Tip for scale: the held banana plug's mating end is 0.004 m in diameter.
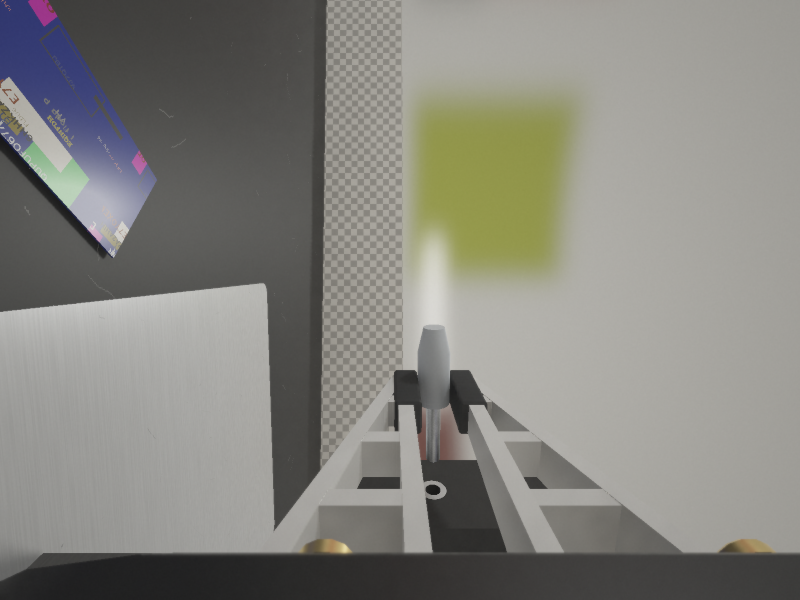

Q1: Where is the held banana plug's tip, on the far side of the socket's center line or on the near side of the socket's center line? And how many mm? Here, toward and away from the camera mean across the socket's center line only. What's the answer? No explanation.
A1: far side, 1.7 mm
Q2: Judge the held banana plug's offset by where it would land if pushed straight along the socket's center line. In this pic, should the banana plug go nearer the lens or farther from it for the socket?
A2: Nearer
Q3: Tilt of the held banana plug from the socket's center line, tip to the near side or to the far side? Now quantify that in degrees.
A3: near side, 1°
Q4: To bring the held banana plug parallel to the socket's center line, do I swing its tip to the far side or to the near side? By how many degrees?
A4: far side, 1°
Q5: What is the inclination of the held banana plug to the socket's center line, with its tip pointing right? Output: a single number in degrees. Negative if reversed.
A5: 1
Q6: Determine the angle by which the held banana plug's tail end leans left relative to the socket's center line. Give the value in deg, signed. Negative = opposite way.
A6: 1
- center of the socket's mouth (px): (432, 489)
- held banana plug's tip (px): (432, 459)
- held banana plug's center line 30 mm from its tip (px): (433, 361)
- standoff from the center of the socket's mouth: 8.6 mm
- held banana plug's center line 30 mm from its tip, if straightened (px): (435, 362)
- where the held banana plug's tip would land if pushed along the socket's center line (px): (432, 485)
